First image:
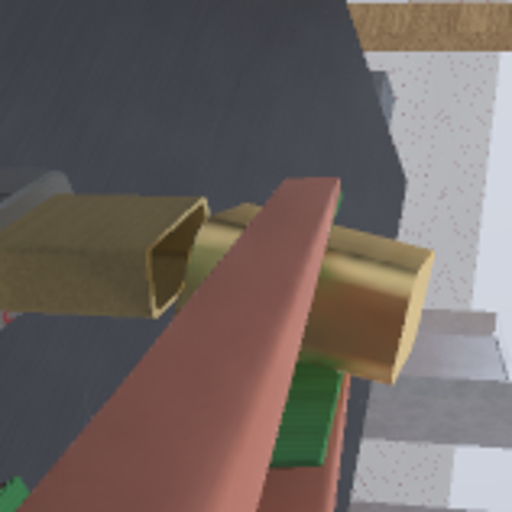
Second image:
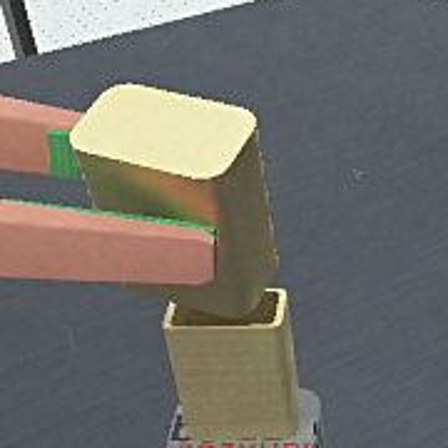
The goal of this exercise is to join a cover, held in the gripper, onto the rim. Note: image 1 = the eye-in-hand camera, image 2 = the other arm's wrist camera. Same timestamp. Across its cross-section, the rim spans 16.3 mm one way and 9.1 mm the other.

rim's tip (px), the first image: [181, 254]
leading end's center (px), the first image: [213, 260]
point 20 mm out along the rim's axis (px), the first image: [337, 259]
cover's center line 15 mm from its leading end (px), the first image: [334, 291]
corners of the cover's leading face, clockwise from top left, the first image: [197, 218], [252, 200], [227, 296], [167, 333]
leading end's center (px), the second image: [199, 271]
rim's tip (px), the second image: [225, 308]
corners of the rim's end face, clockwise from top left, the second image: [173, 290], [287, 288], [280, 327], [160, 329]
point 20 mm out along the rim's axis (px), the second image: [203, 181]
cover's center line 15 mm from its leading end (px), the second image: [179, 191]
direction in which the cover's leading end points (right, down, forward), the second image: [0.01, 0.62, 0.79]
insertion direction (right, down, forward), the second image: [0.03, 0.79, 0.61]
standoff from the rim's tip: 5.6 mm
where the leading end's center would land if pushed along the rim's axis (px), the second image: [206, 305]
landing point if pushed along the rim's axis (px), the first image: [169, 259]
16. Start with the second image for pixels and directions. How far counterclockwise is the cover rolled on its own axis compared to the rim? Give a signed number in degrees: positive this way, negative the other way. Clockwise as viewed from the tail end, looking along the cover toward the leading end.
-18
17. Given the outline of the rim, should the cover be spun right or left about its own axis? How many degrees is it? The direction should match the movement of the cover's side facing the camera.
18° right
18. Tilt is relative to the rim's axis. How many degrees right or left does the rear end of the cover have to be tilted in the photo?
2° right.
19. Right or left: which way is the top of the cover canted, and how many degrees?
Left, 2 degrees
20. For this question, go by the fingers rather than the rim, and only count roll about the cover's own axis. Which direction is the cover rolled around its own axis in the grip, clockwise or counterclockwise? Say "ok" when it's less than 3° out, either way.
clockwise
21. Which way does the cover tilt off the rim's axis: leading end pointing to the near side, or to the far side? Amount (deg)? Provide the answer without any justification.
14° to the far side
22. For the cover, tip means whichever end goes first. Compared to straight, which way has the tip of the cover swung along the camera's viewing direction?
Away from the camera
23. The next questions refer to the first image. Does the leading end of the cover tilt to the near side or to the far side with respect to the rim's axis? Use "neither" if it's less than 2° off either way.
near side
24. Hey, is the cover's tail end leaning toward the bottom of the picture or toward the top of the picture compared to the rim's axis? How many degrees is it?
12° down
